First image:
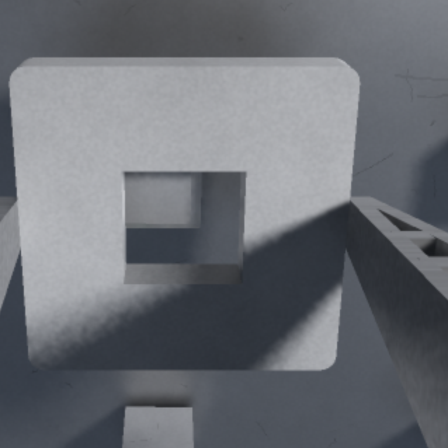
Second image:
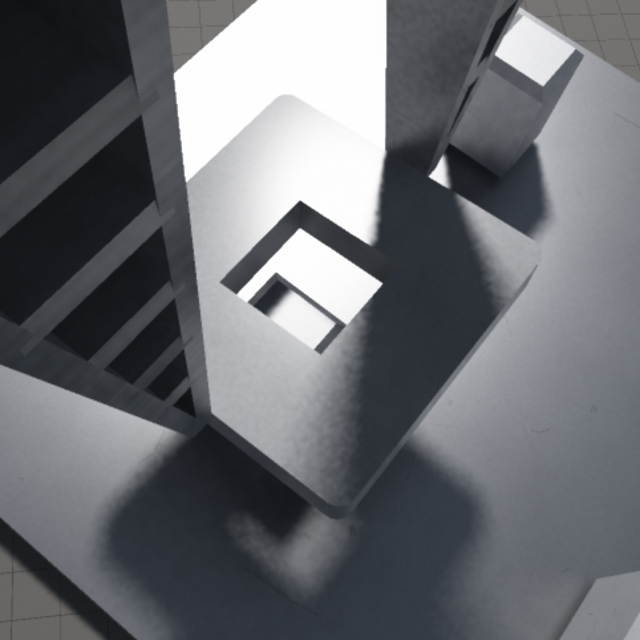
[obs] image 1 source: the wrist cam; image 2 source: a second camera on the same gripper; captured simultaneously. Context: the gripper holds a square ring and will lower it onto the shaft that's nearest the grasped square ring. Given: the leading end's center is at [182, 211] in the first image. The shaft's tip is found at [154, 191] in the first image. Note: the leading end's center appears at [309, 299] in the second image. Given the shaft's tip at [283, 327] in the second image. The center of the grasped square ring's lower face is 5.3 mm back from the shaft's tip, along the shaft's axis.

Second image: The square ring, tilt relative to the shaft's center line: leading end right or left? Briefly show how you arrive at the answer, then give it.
Leading end at [309, 299]
10 mm back along its center line: [309, 267]
If it were straight, that would be at [314, 271]
The difference has a component of 4.9 px left
At about 6.32 px/mm, that's 4.9 / 6.32 = 0.8 mm
Its tail end leans asin(0.8 / 10) = 5° that way, so its leading end points right
Answer: Right
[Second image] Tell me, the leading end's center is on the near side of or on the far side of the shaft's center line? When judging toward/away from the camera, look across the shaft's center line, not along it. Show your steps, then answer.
The second image: leading end at [309, 299], shaft at [283, 327]
The first image: leading end at [182, 211], shaft at [154, 191]
Let g be the gap along the axis, d the offset away from the second image's camera, and s the offset to the right in the second image
s ≈ 3.9 mm
In the second image it looks 5.3 mm out along the axis: 0.41 g + 0.91 d - 0.03 s = 5.3
In the first image it looks 3.3 mm out along the axis: 0.42 g - 0.51 d + 0.75 s = 3.3
Solving: g = 5.2 mm, d = 3.6 mm
Answer: Far side
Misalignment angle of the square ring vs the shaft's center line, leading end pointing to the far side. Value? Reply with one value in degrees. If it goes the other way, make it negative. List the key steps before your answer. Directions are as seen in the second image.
If it were straight, the square ring would be seen about 26° from end-on
It's seen about 30° from end-on
Its tail end leans 30 - 26 = 4° to the far side, so its leading end points to the near side
Answer: -4
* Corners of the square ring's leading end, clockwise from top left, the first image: [17, 57], [349, 57], [325, 346], [36, 346]
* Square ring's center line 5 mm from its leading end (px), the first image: [182, 221]
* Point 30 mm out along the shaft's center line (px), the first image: [150, 276]
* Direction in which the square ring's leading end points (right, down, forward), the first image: [0.00, -0.34, 0.94]
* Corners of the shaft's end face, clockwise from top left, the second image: [277, 279], [335, 323], [288, 377], [229, 331]
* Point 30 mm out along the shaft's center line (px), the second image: [292, 239]
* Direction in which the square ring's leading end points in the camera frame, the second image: [0.00, 0.40, 0.92]
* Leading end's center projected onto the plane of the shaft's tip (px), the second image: [307, 312]
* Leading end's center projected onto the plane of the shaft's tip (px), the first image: [182, 198]
